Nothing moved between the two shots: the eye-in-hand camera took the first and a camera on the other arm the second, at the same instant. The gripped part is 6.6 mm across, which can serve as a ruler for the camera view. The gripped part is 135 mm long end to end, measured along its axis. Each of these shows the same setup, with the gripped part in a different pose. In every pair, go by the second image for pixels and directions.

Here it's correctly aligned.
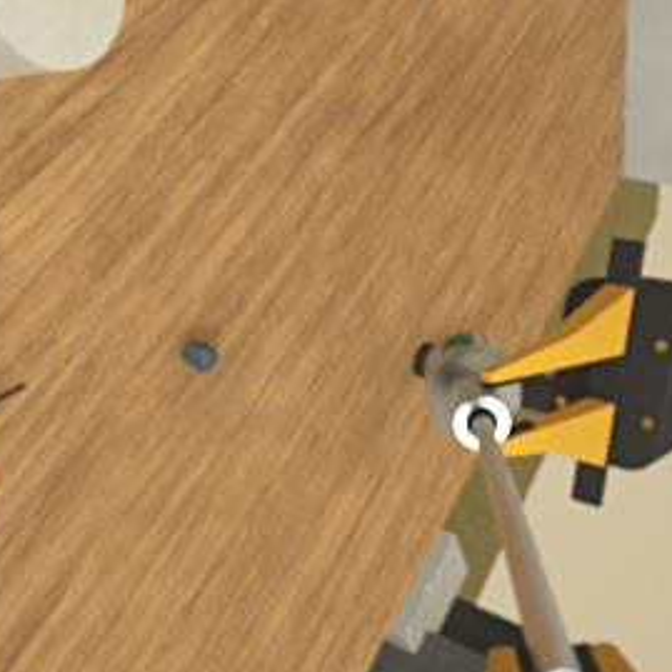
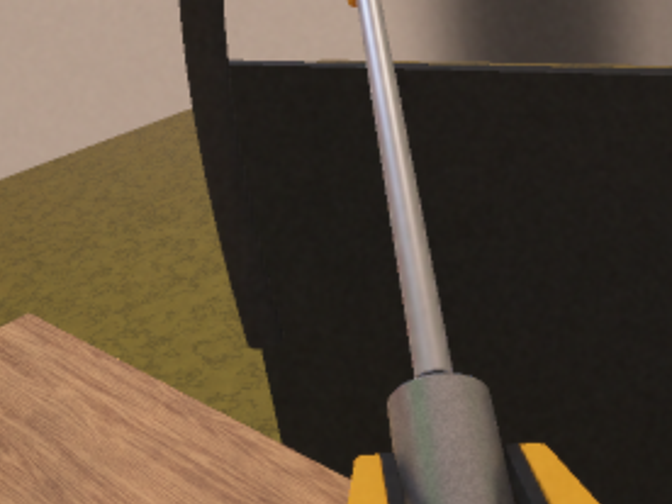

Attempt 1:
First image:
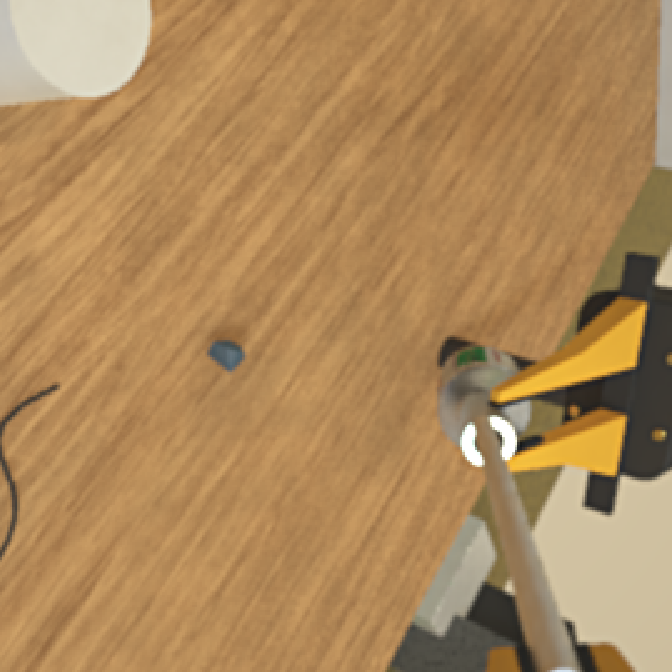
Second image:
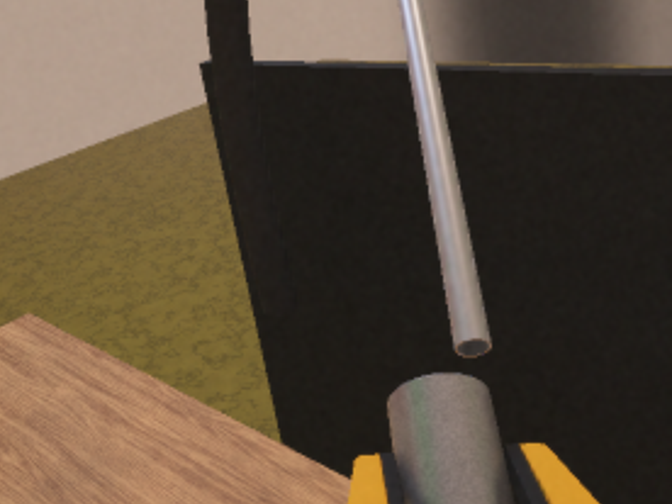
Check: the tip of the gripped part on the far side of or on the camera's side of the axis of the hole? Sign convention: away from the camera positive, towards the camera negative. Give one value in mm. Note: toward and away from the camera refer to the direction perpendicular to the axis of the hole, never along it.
4.8
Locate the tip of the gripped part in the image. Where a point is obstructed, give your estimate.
(473, 347)

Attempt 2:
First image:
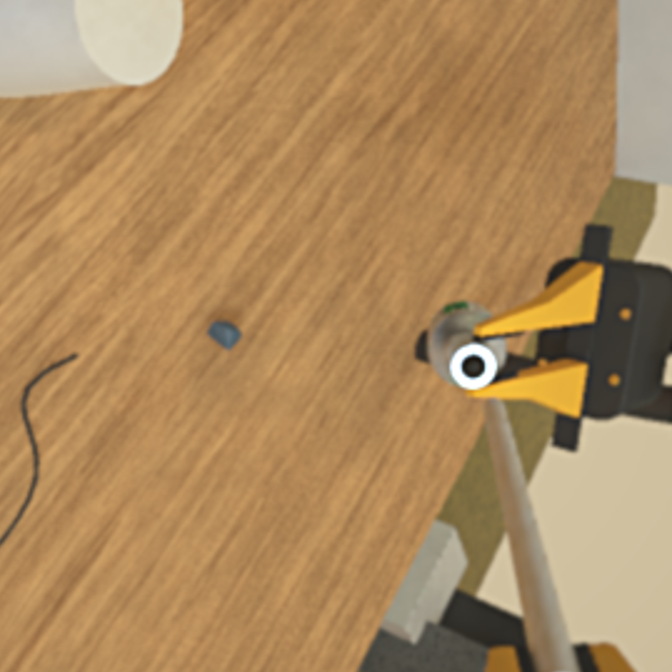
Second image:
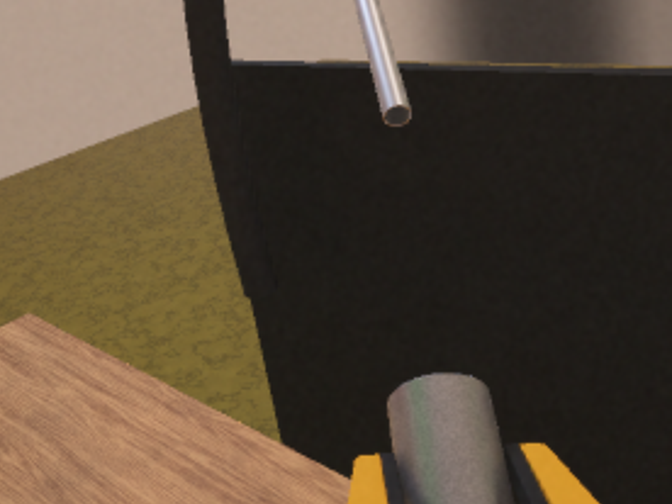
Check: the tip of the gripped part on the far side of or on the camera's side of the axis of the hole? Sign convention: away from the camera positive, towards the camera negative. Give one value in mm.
-0.6
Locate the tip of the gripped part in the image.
(397, 115)
